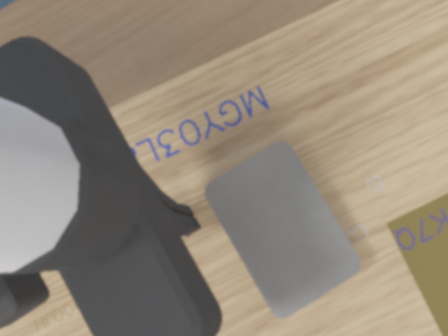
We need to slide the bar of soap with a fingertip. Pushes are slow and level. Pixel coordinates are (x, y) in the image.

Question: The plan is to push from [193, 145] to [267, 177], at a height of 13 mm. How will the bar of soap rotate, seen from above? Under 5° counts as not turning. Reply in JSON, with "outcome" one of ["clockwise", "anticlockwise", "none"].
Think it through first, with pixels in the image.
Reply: In the image, it goes mostly right.
The center of mass is at [284, 228].
The push's line passes above the center of mass.
Pushing right, above the center of mass, turns it clockwise.
Answer: {"outcome": "clockwise"}
